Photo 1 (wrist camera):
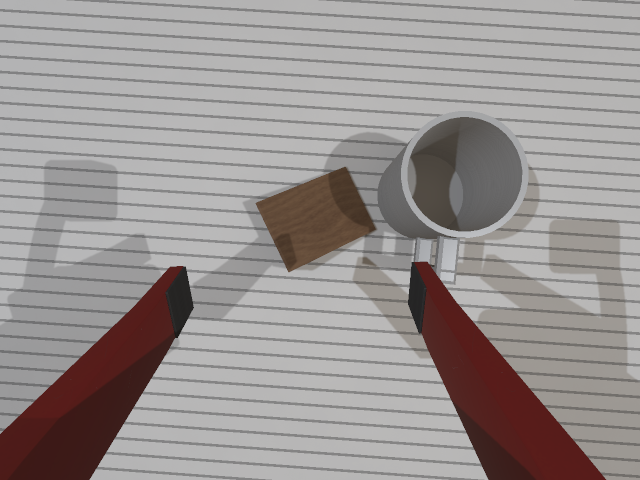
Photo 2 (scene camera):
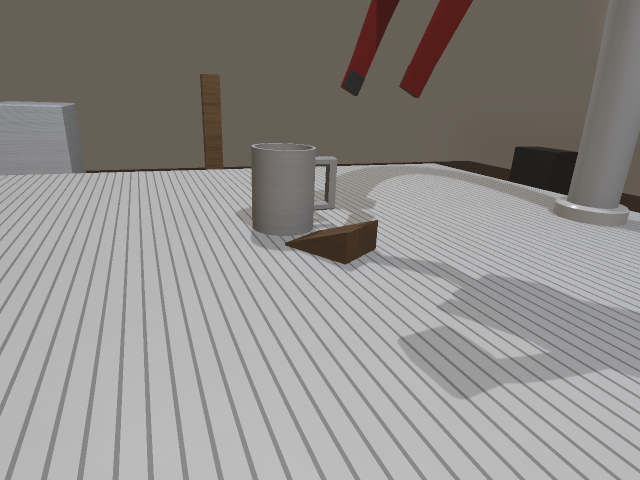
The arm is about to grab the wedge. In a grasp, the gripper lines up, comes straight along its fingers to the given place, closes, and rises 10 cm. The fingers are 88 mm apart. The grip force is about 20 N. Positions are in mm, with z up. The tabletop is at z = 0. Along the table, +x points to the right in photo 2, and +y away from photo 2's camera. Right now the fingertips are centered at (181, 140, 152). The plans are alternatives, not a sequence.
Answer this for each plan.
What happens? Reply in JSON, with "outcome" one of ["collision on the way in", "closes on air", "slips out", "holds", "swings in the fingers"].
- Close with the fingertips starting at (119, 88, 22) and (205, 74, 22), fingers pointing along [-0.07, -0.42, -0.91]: {"outcome": "slips out"}
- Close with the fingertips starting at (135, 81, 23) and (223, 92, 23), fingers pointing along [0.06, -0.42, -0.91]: {"outcome": "slips out"}
